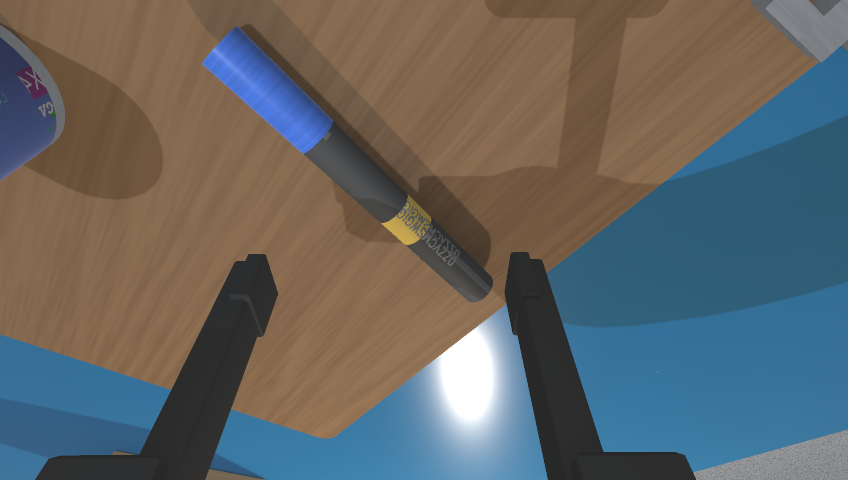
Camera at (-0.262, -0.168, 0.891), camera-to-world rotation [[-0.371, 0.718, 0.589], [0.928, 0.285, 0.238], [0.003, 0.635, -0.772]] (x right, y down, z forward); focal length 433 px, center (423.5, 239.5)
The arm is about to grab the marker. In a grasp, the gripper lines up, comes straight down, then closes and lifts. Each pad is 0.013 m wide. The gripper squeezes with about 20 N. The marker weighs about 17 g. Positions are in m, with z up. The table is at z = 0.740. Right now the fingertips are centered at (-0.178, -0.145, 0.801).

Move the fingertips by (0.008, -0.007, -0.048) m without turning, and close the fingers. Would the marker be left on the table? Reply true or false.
true

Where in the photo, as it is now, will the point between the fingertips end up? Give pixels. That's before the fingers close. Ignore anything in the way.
(372, 195)

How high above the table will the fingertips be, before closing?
0.013 m
